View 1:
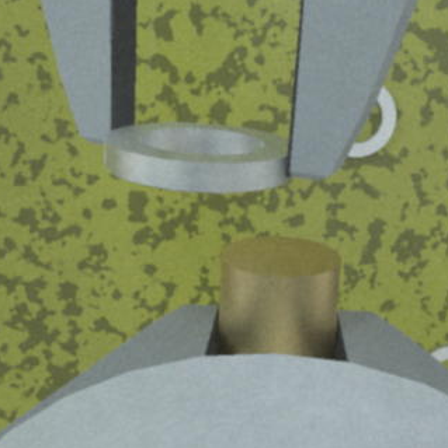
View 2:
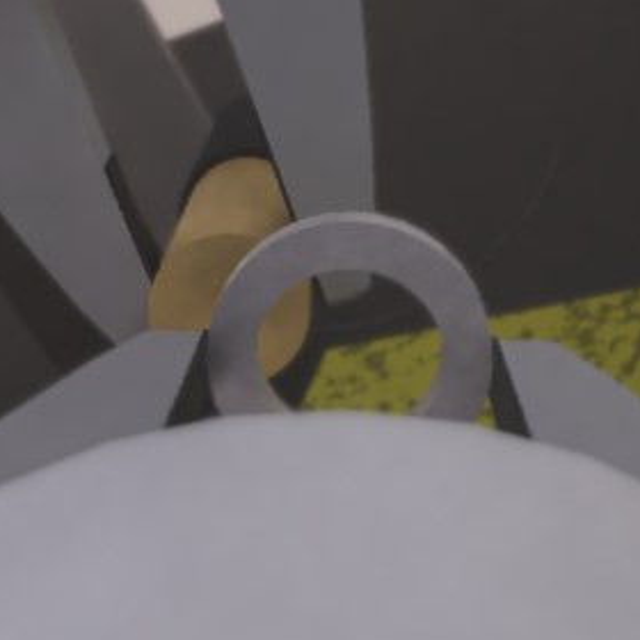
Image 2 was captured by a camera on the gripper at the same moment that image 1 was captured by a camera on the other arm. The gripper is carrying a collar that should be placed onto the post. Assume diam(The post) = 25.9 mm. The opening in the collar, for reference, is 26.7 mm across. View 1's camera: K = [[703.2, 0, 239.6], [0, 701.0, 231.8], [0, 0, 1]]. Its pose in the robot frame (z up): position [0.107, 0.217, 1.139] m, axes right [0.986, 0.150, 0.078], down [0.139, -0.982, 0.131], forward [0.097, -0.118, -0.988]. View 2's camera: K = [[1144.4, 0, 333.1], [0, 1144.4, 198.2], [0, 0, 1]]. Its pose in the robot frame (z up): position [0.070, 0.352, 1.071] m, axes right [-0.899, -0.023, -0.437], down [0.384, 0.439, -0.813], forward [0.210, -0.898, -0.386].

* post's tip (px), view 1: (280, 255)
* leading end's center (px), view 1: (200, 167)
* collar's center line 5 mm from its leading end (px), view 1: (201, 144)
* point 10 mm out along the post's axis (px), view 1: (282, 210)
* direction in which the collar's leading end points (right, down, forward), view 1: [-0.07, 0.94, 0.32]
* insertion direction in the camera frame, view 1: [-0.03, 0.95, 0.31]
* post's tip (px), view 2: (228, 311)
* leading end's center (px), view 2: (349, 345)
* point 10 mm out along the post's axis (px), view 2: (224, 332)
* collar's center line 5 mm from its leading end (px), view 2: (349, 357)
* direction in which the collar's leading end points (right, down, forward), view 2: [0.02, -0.23, 0.97]
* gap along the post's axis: 17 mm
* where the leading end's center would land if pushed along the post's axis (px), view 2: (345, 307)
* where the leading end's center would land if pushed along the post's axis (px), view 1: (199, 243)
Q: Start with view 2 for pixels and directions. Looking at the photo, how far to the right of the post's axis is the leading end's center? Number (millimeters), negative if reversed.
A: 19
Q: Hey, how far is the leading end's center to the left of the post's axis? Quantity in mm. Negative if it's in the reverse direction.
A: -19
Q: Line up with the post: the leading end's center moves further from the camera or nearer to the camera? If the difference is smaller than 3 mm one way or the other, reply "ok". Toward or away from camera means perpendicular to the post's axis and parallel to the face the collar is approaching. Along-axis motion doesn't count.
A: ok
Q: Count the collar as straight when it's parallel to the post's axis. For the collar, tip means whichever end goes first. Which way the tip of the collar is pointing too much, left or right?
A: It points too much to the right.
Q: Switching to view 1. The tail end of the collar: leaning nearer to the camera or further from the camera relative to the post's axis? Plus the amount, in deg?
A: nearer, 1.0 degrees
